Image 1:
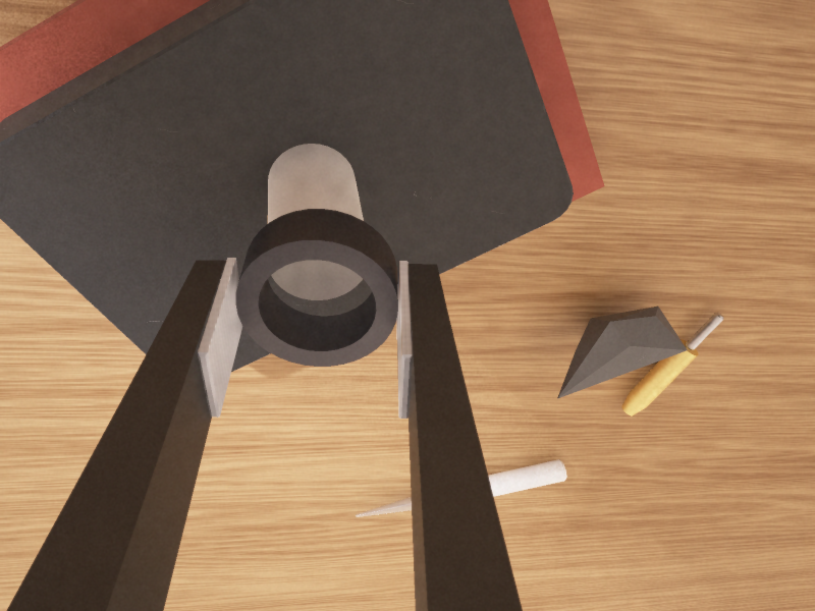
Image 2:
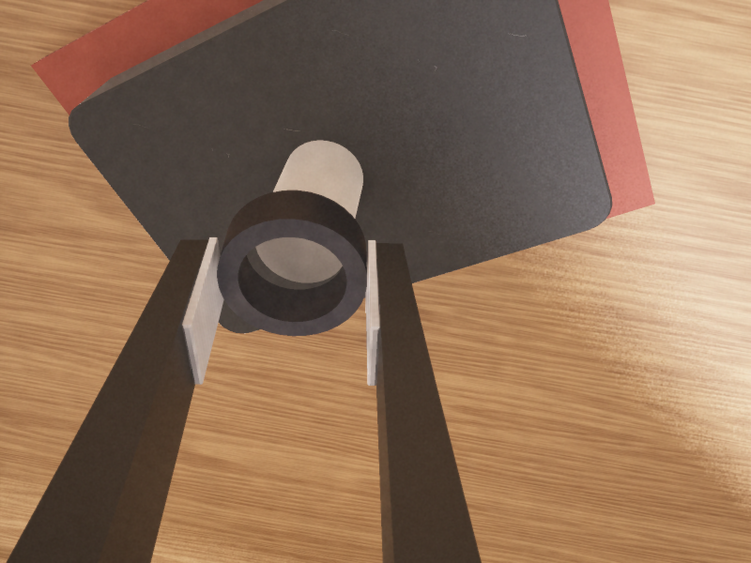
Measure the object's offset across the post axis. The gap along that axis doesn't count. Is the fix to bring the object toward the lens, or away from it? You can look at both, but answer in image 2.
Away from the lens, 1.0 mm.
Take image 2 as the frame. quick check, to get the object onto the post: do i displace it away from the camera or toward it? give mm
away from the camera, 1.0 mm
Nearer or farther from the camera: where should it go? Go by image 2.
farther
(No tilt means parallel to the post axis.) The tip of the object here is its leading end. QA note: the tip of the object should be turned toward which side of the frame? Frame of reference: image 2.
Right
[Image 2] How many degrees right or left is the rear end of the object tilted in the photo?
7° right.
